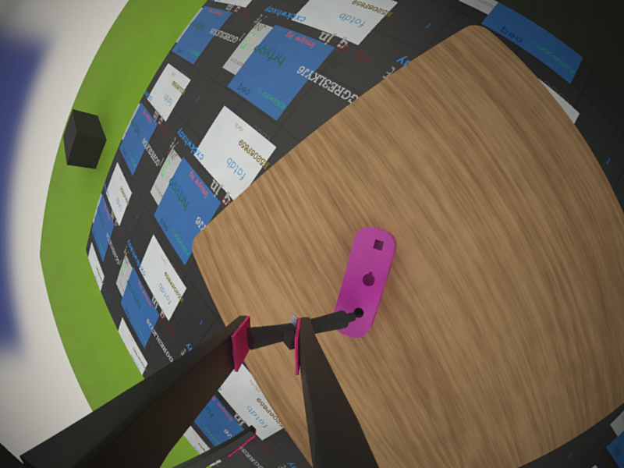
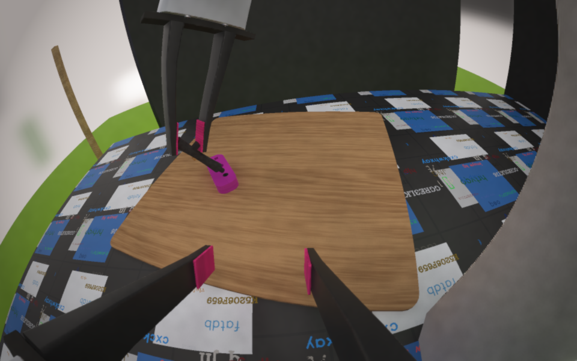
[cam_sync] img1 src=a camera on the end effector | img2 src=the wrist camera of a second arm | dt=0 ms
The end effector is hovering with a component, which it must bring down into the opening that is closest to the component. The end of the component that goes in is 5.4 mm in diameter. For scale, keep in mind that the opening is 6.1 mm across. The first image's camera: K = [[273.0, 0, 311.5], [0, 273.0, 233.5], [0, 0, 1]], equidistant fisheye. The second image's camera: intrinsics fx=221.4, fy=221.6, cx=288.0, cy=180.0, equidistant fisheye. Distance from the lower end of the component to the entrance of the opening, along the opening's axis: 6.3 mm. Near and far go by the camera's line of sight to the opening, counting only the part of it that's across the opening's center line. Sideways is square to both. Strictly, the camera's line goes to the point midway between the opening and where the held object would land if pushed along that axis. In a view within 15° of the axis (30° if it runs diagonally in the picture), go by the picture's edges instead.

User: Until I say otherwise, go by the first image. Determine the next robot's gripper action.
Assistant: Swing the component's rear end 30.9° right, pivoting on its tip. Move the component 1.3 mm right and 0.7 mm up in the image. Then guide it straight in.
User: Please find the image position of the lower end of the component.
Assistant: [353, 316]
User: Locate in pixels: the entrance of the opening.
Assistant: [358, 312]
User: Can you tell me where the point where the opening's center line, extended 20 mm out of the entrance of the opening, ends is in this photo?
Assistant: [348, 323]
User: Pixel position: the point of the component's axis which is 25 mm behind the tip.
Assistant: [316, 325]
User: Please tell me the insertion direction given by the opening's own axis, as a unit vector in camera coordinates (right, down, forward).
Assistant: [0.42, 0.00, 0.91]
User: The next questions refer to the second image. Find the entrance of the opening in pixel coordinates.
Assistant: [225, 174]
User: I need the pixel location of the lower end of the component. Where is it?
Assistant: [223, 170]
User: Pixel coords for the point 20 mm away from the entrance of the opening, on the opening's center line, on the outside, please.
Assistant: [219, 159]
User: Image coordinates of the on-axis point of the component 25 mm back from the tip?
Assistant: [205, 160]
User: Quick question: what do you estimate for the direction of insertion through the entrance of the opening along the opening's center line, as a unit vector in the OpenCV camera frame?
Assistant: [0.13, 0.76, 0.63]
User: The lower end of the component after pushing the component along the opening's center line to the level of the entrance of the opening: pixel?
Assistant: [224, 175]
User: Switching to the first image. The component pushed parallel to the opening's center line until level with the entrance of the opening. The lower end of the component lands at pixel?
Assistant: [356, 313]
